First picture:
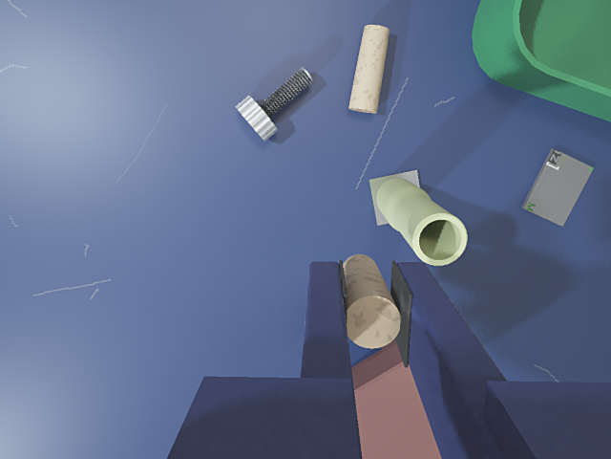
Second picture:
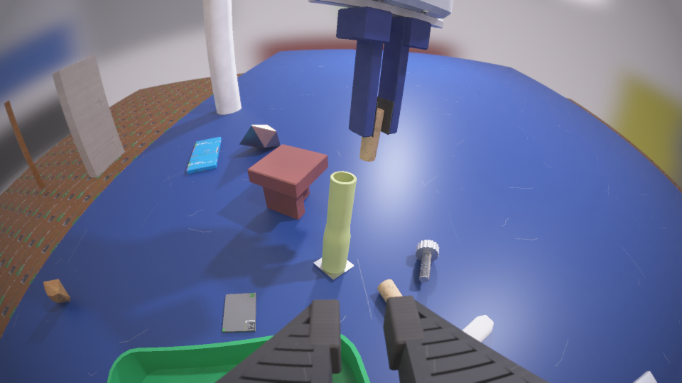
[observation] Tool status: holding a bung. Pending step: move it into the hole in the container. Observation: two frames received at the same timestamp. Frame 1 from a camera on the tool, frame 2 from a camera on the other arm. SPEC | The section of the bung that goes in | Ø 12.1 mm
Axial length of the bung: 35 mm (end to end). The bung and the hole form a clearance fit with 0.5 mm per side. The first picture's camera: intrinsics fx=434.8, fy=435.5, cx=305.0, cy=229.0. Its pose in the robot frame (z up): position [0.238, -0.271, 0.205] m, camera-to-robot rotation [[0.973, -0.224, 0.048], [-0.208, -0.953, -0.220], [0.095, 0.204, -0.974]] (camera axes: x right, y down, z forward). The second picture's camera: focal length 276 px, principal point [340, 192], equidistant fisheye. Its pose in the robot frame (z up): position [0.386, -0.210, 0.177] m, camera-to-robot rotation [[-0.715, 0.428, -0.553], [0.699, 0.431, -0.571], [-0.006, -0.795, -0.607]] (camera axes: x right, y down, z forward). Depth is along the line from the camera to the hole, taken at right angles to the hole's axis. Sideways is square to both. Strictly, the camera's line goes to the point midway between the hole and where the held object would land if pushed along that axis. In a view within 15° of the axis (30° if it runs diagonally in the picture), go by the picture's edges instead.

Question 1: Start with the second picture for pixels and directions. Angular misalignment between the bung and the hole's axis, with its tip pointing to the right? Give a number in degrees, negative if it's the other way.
0
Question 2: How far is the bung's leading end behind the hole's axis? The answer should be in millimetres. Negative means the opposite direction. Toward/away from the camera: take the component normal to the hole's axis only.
22.4
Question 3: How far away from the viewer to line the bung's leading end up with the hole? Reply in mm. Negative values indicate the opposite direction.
-22.4
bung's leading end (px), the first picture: [359, 271]
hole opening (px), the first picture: [440, 240]
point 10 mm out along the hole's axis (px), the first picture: [449, 249]
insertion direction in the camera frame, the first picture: [0.04, -0.23, 0.97]
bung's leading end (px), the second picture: [367, 158]
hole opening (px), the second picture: [343, 177]
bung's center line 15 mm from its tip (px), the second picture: [370, 137]
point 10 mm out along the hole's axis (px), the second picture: [345, 162]
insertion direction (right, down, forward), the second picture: [-0.09, 0.84, 0.53]
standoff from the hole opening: 5.1 mm
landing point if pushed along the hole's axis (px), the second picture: [366, 164]
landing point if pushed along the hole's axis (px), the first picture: [358, 266]
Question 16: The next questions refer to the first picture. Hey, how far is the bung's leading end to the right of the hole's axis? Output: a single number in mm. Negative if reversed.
-25.7
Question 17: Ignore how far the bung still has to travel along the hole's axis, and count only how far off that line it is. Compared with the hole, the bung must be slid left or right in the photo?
Right
